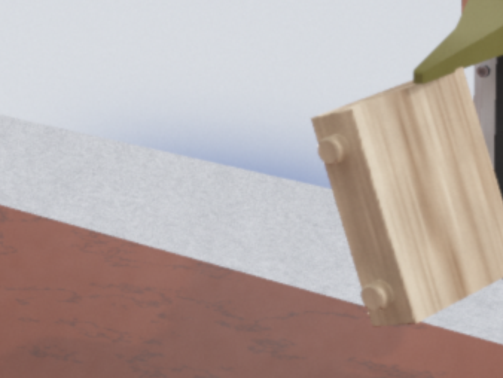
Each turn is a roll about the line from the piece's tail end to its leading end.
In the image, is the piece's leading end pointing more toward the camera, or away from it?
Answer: toward

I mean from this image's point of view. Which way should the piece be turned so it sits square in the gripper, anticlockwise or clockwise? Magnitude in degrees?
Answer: clockwise, 17°

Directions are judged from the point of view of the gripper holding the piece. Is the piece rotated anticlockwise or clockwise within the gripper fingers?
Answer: clockwise

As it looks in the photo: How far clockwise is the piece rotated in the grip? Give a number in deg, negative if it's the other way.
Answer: -17
